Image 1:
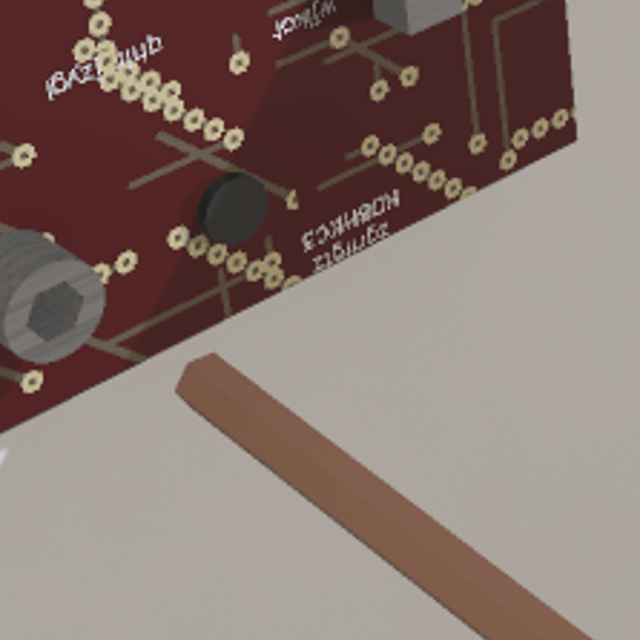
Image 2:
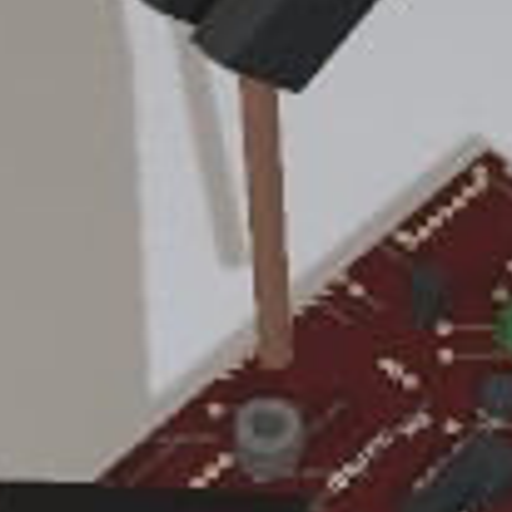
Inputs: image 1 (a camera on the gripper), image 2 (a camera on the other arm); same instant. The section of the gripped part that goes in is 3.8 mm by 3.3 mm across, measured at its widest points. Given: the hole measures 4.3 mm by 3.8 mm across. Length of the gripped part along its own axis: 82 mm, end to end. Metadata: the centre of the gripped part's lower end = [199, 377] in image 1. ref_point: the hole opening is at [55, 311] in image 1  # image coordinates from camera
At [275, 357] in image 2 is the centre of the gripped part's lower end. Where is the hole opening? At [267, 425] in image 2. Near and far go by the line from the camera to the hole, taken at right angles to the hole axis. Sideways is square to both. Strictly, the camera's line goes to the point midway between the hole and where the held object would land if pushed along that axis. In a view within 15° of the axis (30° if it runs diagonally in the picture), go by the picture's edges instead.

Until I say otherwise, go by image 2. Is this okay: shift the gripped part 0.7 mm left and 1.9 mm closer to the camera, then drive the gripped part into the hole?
No. That move goes the wrong way. Swing the gripped part's back end 3 degrees right and 3 degrees closer to the camera, pivoting on its leading end. Twist it 5 degrees counterclockwise, as seen from its back end. Move the gripped part 0.7 mm left and 1.9 mm farther from the camera. Then guide it straight in.
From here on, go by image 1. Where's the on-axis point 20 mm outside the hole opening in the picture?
[230, 434]
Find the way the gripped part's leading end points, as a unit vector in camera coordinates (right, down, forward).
[-0.74, -0.38, 0.56]
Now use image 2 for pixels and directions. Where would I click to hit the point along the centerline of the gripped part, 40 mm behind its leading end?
[259, 100]
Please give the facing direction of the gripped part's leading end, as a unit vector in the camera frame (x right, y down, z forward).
[0.07, 0.64, 0.77]
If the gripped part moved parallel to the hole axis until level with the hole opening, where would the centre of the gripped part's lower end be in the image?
[274, 438]
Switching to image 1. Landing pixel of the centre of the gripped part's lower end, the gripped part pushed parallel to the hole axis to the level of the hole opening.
[62, 283]
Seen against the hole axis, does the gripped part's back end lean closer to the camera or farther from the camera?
Farther
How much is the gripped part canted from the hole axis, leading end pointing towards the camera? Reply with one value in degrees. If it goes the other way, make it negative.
+3
